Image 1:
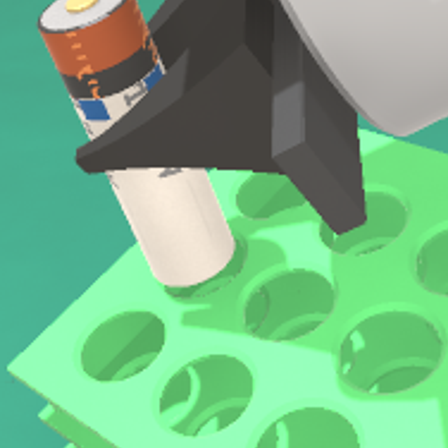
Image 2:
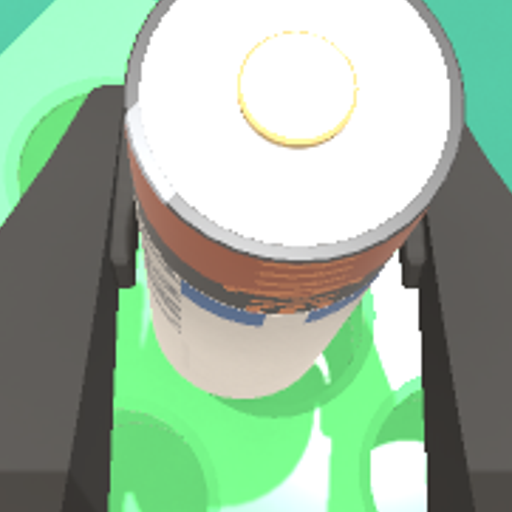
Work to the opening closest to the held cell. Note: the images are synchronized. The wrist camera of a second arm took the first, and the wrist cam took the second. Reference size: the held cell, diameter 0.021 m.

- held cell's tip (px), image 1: (193, 257)
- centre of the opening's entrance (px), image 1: (201, 260)
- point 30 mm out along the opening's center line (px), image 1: (158, 169)
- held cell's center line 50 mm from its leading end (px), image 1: (118, 84)
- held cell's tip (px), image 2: (242, 306)
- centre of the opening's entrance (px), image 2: (274, 313)
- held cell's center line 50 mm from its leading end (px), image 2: (272, 185)
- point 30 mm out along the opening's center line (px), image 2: (276, 258)
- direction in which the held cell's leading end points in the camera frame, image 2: [-0.07, 0.35, 0.93]
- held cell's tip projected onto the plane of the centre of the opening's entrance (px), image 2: (243, 314)
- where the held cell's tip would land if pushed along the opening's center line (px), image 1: (200, 271)

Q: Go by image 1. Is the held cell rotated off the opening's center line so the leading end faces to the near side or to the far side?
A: near side

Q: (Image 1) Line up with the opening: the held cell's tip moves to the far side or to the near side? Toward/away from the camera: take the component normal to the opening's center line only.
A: far side

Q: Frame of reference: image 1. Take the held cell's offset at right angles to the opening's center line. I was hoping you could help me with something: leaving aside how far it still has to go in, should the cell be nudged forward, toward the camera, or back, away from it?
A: back

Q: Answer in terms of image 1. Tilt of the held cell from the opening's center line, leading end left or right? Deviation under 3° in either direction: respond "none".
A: none

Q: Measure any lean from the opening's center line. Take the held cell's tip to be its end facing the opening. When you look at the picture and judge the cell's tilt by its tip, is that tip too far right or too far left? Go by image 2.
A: The tip is too far left.
